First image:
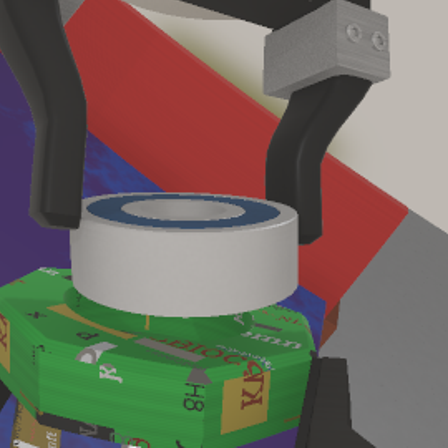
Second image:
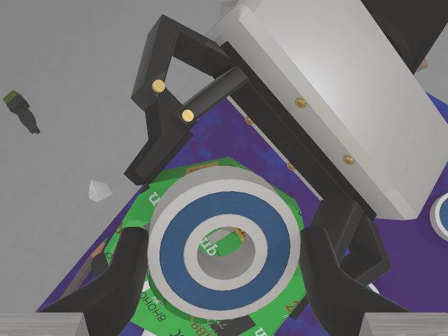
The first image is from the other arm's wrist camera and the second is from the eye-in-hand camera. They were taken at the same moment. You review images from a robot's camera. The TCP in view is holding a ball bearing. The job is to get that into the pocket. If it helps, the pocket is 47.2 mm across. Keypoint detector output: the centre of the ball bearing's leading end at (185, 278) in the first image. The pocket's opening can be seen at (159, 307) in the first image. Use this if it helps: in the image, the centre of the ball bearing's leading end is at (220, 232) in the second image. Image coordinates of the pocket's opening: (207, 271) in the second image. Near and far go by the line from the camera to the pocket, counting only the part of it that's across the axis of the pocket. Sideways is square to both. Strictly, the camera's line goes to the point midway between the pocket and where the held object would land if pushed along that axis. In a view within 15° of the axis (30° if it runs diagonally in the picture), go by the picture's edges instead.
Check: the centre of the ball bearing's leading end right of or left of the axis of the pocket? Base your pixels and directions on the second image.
Right
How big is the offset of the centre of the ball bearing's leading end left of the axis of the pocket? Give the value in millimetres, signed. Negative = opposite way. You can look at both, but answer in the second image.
-4
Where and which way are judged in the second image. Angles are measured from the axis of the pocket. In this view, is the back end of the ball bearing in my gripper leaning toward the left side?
No
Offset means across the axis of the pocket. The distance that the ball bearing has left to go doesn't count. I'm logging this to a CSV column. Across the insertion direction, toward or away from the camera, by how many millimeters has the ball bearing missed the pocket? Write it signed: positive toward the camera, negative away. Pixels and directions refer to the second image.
23
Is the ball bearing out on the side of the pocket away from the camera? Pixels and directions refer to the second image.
No
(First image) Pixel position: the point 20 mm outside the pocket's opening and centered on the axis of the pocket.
(166, 228)
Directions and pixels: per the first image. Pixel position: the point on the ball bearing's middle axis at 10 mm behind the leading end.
(183, 231)
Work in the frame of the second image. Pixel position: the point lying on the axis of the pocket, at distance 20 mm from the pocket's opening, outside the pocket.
(205, 303)
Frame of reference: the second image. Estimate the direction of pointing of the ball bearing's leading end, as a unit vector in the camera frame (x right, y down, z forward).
[-0.14, -0.27, 0.95]
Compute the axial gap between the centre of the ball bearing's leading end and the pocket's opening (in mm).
13 mm
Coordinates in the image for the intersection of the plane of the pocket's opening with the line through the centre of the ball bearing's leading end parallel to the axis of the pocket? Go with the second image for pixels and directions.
(220, 216)
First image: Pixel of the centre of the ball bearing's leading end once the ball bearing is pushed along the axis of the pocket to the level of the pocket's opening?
(180, 340)
